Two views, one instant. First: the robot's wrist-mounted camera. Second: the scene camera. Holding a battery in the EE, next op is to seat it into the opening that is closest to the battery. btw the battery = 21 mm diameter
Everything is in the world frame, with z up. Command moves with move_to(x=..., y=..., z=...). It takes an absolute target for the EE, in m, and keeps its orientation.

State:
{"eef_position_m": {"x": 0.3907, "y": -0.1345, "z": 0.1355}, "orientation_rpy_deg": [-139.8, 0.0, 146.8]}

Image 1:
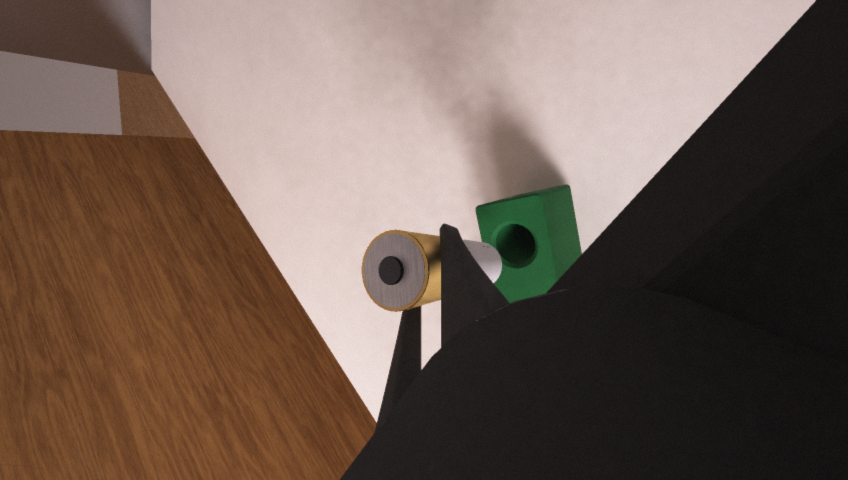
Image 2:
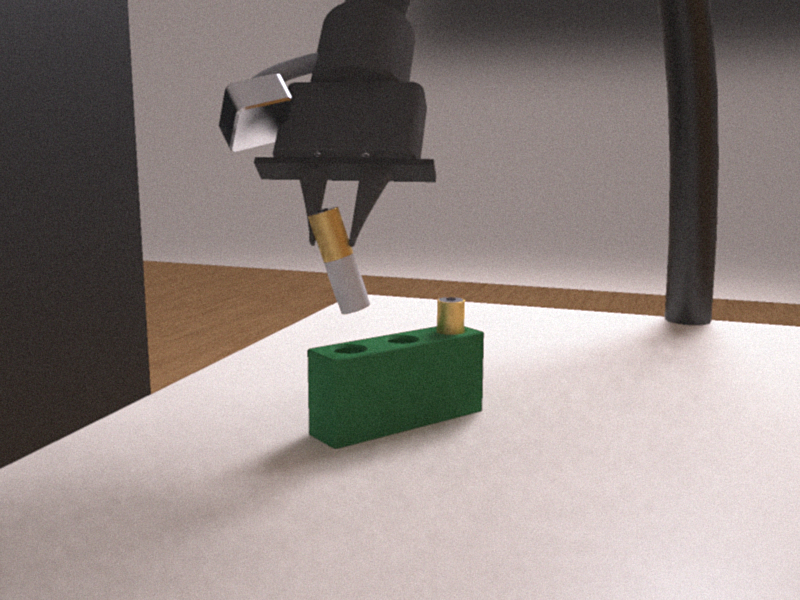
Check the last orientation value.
[-139.8, 0.0, 146.8]

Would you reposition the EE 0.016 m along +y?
move_to(x=0.3907, y=-0.1185, z=0.1355)

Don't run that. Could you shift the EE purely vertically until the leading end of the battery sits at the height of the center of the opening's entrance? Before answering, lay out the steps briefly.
Now at {"x": 0.3907, "y": -0.1345, "z": 0.1355}
Move by {"x": 0.0000, "y": 0.0000, "z": -0.0285}
x: 0.3907 + 0.0000 = 0.3907
y: -0.1345 + 0.0000 = -0.1345
z: 0.1355 - 0.0285 = 0.1070
Answer: move_to(x=0.3907, y=-0.1345, z=0.1070)
